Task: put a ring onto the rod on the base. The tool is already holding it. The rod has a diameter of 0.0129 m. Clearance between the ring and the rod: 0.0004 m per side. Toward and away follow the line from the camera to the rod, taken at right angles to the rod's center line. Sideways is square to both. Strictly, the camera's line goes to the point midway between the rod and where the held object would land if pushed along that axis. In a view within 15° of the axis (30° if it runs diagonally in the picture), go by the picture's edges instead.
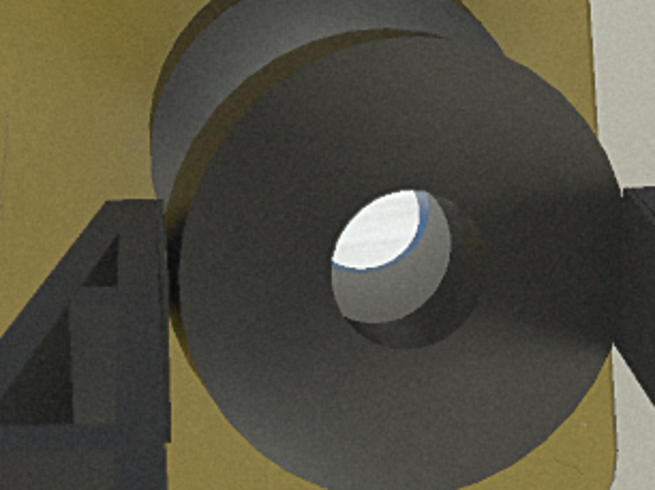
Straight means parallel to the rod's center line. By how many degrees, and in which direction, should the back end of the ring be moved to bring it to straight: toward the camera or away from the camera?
6°, away from the camera
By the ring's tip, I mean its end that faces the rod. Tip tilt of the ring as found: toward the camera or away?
As found, the tip is tilted 6° away from the camera.
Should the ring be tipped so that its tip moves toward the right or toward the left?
Its tip should move toward the right.
